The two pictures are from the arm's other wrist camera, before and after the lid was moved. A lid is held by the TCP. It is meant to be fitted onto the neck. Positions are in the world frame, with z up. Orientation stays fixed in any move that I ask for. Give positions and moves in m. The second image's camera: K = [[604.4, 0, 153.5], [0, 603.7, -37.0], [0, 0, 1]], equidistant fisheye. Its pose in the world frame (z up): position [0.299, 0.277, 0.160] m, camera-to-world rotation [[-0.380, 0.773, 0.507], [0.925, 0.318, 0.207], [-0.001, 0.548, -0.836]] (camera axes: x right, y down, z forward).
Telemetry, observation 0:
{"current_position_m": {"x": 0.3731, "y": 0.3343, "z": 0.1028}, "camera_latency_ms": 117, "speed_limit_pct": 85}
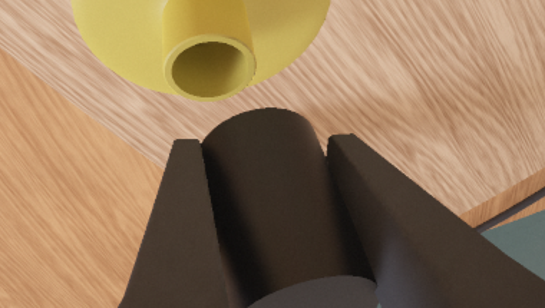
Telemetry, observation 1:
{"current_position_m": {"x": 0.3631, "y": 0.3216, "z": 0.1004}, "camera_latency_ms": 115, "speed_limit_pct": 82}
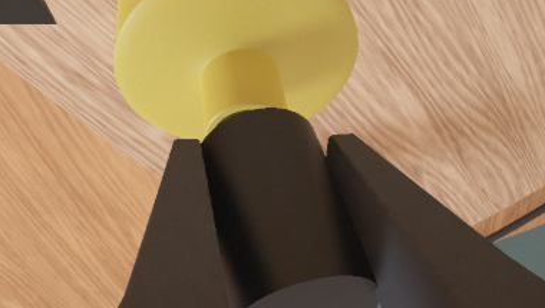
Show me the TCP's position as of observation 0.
{"x": 0.3731, "y": 0.3343, "z": 0.1028}
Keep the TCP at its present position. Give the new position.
{"x": 0.3631, "y": 0.3216, "z": 0.1004}
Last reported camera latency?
115 ms
